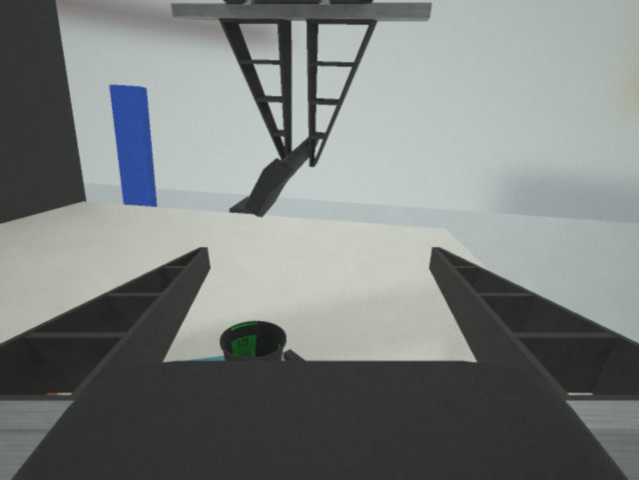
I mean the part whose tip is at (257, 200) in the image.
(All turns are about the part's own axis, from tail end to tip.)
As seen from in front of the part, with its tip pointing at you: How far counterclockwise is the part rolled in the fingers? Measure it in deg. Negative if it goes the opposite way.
-30
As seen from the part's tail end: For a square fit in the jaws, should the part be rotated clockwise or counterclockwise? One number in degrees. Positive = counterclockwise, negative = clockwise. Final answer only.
-30
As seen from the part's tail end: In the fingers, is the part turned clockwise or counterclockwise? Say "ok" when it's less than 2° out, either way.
Counterclockwise
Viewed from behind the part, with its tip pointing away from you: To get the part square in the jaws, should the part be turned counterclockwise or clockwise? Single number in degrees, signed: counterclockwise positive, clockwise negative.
-30
